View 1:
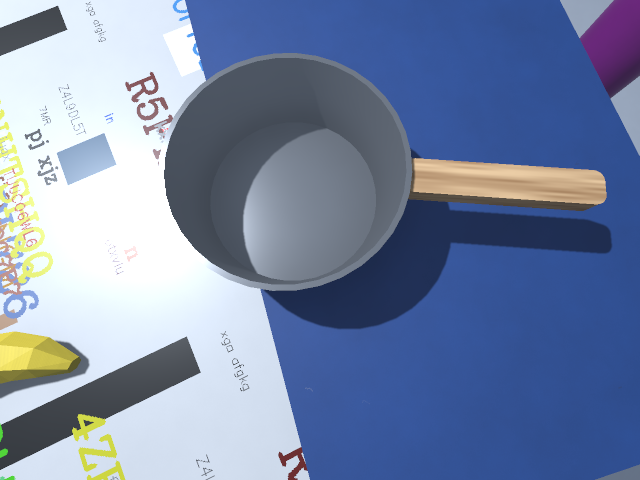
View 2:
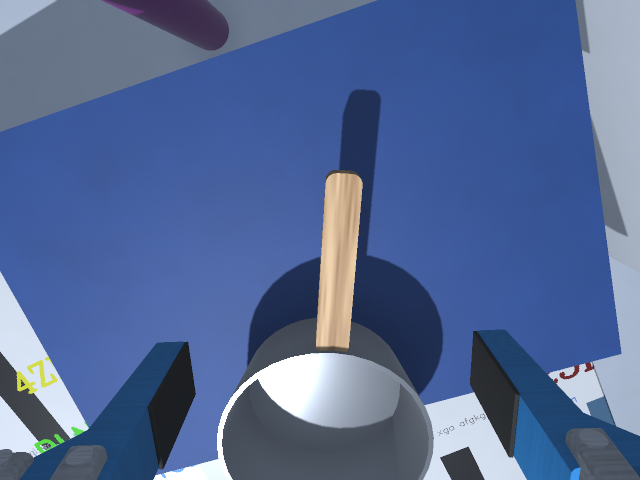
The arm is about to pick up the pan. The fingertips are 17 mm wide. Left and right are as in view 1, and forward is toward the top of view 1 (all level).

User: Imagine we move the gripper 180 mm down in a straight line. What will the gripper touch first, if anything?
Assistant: Nothing
